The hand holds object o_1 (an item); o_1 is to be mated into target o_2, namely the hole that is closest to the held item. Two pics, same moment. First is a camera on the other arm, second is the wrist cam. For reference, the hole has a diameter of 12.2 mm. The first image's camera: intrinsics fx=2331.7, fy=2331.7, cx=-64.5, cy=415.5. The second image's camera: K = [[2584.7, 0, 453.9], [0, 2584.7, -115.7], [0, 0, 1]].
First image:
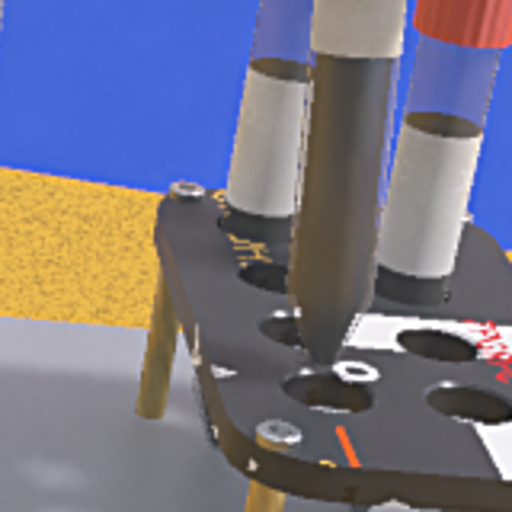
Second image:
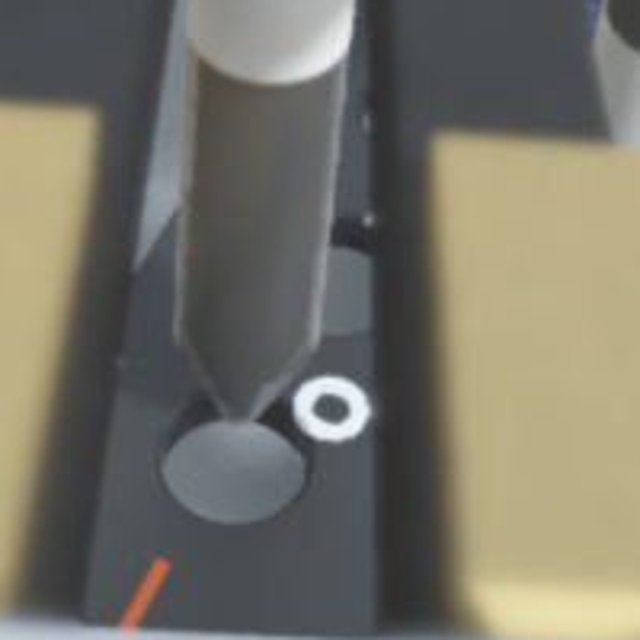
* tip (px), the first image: (321,368)
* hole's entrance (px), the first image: (328,391)
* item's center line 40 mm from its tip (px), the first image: (352,74)
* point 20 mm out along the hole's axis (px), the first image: (356,253)
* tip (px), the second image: (239,411)
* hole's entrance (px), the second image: (235,453)
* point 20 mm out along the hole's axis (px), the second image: (245,320)
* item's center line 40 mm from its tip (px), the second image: (266,57)
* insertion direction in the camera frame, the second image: [-0.10, 0.67, 0.74]
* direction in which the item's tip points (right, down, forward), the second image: [-0.10, 0.77, 0.63]
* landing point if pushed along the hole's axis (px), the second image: (238,424)
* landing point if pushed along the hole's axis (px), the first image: (318,382)
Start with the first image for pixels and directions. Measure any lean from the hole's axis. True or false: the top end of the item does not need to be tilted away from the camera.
True
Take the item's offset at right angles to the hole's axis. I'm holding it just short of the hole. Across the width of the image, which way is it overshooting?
To the left.
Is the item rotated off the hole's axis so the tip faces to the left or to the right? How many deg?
right, 5 deg
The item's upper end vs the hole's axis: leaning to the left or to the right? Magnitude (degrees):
left, 5 deg
